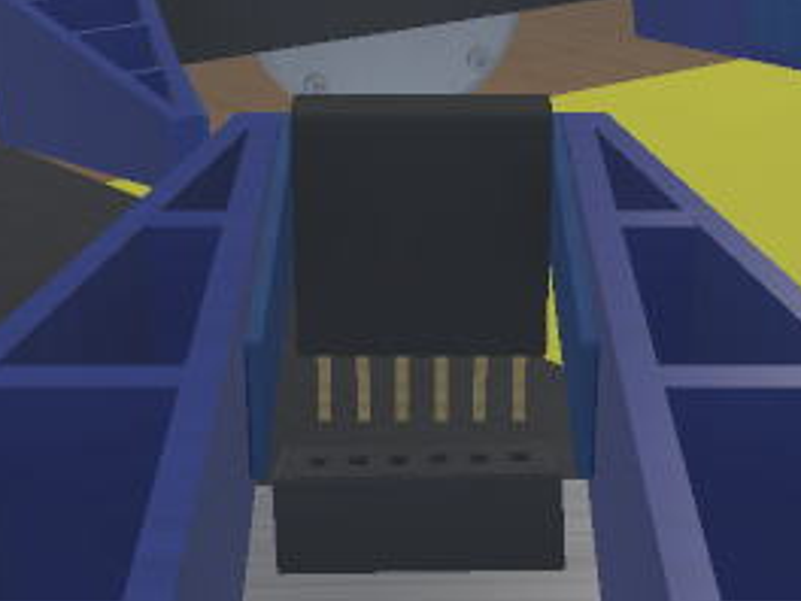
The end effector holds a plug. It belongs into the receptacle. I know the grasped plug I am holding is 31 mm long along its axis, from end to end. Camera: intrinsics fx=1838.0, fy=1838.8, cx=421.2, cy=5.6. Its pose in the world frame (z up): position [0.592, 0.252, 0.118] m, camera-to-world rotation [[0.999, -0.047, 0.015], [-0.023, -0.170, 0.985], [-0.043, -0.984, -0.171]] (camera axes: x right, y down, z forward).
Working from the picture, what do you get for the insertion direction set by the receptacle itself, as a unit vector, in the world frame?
[0.00, 0.00, -1.00]
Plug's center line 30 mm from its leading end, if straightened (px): (406, 94)
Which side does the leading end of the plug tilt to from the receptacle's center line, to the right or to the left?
Left
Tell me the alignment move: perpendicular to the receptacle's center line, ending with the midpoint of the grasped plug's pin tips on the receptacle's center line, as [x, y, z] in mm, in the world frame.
[-0.5, -7.6, 0.0]
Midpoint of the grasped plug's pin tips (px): (421, 417)
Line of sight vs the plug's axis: 55°
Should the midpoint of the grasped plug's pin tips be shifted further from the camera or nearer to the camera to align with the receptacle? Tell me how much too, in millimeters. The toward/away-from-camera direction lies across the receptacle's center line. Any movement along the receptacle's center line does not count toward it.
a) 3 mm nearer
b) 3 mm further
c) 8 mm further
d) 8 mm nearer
d
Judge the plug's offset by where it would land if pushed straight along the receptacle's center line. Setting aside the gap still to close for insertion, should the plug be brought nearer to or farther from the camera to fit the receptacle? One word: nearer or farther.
nearer
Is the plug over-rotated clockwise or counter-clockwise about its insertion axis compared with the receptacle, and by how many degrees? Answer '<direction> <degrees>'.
counter-clockwise 3
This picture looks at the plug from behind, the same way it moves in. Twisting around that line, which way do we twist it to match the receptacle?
Clockwise.
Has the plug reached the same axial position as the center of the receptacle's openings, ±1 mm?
Yes
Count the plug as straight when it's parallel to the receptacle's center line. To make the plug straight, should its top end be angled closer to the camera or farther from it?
It should be angled farther from the camera.
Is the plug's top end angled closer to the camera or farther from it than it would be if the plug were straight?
It's angled closer to the camera.
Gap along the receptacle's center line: 1 mm
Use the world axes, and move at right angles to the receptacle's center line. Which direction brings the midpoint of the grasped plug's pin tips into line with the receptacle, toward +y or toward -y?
-y
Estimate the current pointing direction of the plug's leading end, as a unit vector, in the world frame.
[-0.04, 0.21, -0.98]
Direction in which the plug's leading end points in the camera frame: [0.00, 0.93, 0.38]
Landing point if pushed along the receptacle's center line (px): (422, 424)
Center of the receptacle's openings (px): (418, 459)
